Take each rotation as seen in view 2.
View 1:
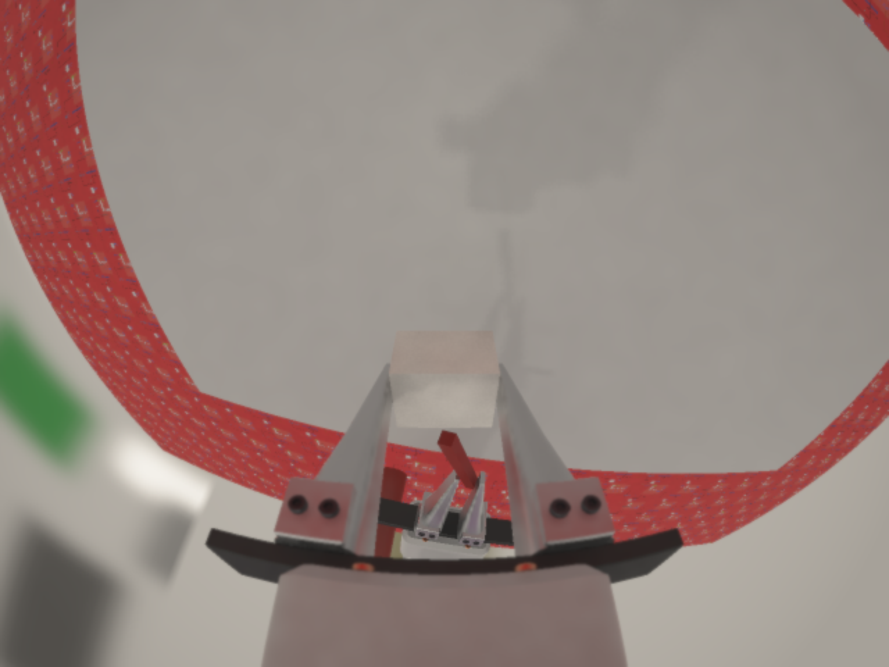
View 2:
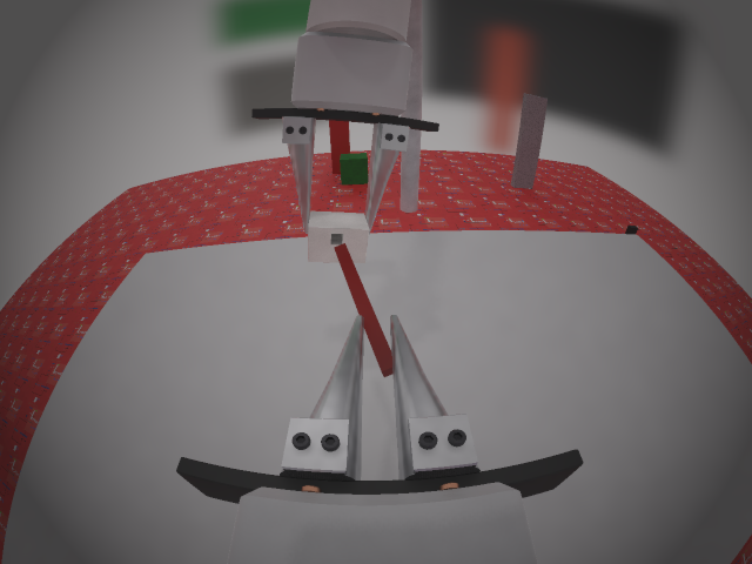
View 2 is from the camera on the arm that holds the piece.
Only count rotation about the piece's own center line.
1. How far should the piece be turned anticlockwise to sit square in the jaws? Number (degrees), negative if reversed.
-10
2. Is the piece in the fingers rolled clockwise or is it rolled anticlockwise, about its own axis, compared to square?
anticlockwise
